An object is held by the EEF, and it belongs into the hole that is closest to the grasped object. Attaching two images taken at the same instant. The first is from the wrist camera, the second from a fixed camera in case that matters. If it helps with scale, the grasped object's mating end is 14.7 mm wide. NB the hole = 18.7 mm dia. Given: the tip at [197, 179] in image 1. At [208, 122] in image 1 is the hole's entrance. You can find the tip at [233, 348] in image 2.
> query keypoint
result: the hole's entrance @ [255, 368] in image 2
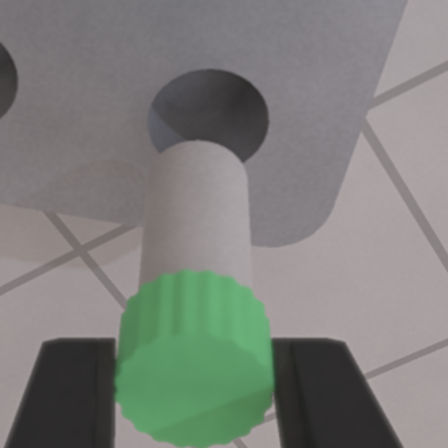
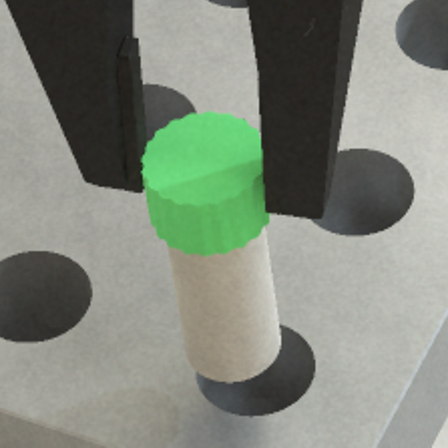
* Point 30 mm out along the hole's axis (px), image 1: [218, 242]
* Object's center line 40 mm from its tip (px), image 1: [194, 371]
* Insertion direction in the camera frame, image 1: [0.01, -0.54, 0.84]
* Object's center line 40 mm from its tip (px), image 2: [206, 174]
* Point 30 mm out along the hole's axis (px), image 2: [244, 242]
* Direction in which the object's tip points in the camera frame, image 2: [0.04, 0.74, 0.67]
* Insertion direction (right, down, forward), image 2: [0.00, 0.74, 0.67]
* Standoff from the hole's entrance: 9.5 mm
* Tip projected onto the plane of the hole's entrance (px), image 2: [237, 386]
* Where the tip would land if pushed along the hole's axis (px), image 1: [195, 145]
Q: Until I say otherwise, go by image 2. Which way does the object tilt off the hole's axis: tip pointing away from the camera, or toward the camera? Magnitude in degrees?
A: Toward, 1°
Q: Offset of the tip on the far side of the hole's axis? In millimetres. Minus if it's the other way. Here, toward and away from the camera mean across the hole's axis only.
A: -3.3
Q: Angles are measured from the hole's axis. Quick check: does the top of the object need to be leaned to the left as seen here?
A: No.
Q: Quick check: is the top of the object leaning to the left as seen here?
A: Yes.
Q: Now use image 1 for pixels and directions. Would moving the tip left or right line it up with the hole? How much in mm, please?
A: Right, 2.3 mm
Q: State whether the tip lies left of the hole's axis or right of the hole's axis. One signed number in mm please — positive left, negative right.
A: +2.3
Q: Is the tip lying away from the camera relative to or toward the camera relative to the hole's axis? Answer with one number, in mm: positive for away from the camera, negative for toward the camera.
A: +3.9
